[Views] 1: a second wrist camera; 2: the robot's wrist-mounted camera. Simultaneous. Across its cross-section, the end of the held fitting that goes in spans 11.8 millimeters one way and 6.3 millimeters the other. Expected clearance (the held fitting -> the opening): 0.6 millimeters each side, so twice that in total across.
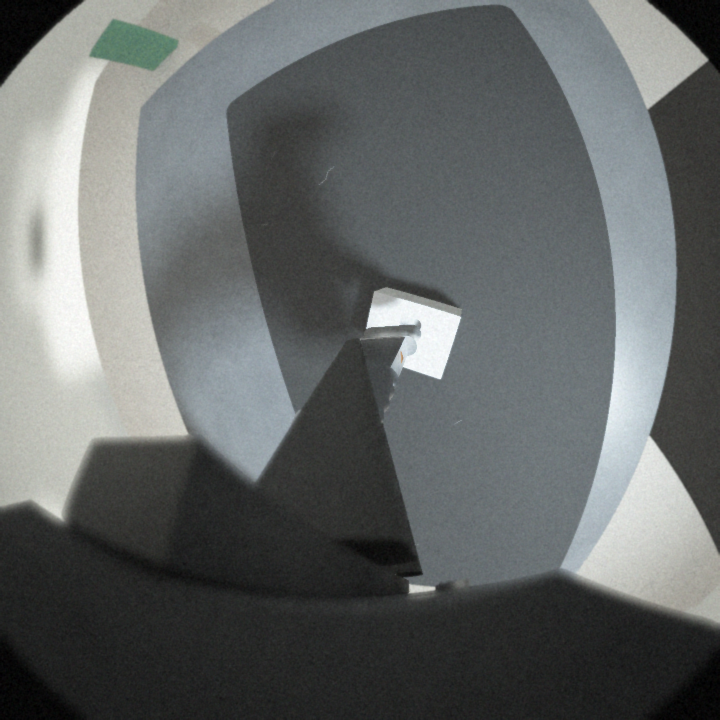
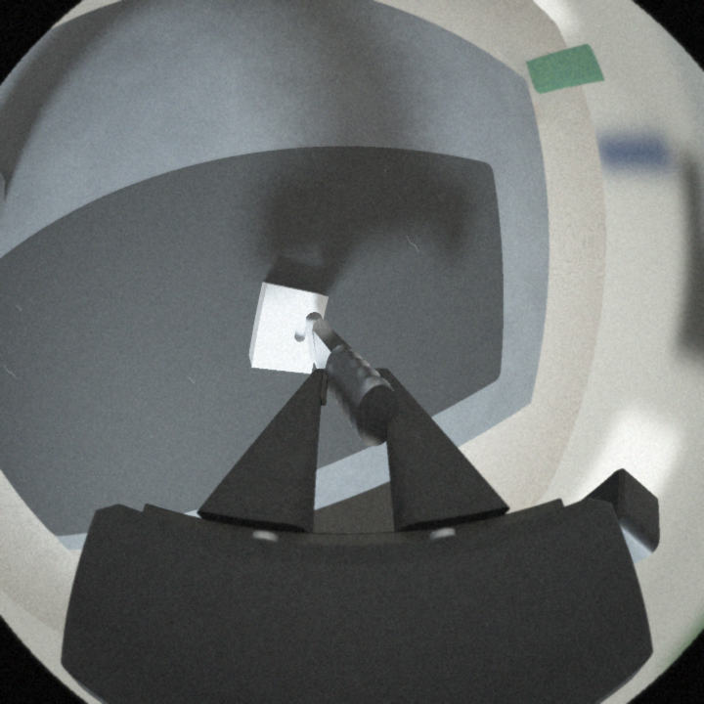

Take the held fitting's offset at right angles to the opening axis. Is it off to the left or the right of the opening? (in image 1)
left

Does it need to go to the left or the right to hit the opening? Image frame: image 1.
right

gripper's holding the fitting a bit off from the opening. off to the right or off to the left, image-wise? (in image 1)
to the left

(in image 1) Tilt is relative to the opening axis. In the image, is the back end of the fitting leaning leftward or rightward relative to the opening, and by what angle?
Rightward, 3°

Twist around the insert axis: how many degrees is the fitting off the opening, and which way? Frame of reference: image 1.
20°, counterclockwise

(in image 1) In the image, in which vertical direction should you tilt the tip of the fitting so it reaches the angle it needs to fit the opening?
Down

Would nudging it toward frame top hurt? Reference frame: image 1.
Yes

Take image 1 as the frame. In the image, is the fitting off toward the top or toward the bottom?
Top
